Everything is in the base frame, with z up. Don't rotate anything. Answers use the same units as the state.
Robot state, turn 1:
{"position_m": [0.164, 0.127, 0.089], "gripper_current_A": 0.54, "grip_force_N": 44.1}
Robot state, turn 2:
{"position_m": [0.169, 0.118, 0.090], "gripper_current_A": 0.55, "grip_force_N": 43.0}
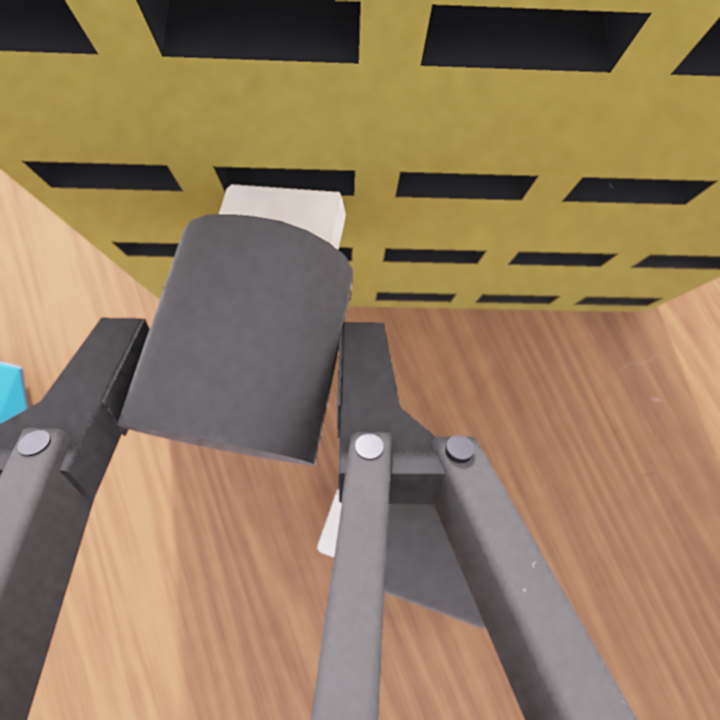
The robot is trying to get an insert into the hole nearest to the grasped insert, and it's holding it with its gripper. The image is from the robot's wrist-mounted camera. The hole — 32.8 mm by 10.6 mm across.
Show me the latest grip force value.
43.0 N
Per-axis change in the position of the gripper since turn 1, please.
[0.005, -0.009, 0.001]
